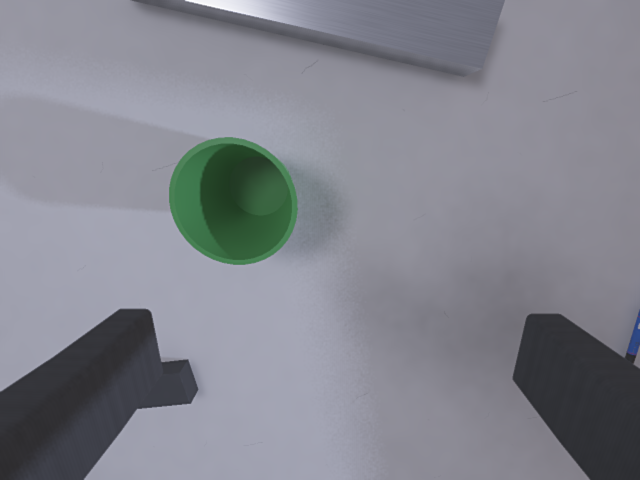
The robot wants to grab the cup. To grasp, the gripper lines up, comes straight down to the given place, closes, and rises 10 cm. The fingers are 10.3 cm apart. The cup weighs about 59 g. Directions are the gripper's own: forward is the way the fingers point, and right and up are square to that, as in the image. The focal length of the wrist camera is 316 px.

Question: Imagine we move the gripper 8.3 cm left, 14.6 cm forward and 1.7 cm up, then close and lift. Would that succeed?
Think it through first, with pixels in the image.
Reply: Open fingertips: (146, 195) and (288, 195)
Their height above the table: 4.5 cm
Way in: a finger hits the cup at (291, 199).
Answer: No.
